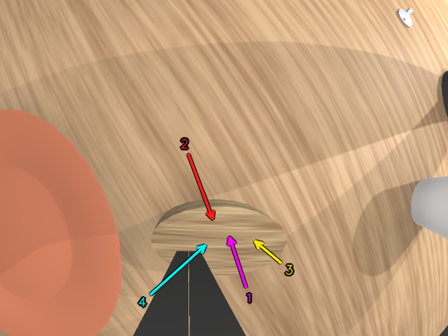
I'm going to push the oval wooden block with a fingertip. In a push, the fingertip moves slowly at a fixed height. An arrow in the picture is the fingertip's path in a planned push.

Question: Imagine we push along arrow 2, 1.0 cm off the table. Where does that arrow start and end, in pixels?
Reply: From [188, 154] to [212, 218]

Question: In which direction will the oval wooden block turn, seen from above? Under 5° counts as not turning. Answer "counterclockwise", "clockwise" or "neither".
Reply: neither
